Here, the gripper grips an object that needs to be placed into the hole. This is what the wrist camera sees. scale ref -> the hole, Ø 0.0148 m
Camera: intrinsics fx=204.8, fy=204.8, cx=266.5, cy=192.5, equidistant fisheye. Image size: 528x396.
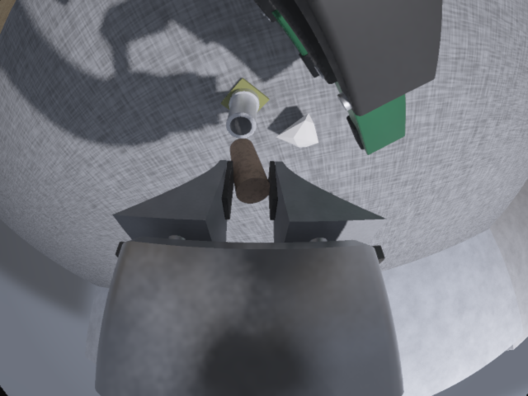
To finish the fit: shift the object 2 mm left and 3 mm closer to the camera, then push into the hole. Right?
Not yet. That move goes the wrong way. Swing the object's tail end 11° left and 5° farther from the camera, pivoting on its tip. Move the object 2 mm left and 3 mm farther from the camera. Then push it straight in.
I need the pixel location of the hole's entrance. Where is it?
(240, 126)
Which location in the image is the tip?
(241, 148)
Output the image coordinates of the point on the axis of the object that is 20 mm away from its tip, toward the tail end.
(247, 171)
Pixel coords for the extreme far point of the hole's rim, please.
(239, 135)
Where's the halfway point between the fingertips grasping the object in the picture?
(251, 171)
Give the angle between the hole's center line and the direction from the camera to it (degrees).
30
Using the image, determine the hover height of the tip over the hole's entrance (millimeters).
30
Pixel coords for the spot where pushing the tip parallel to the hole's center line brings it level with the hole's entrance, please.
(244, 122)
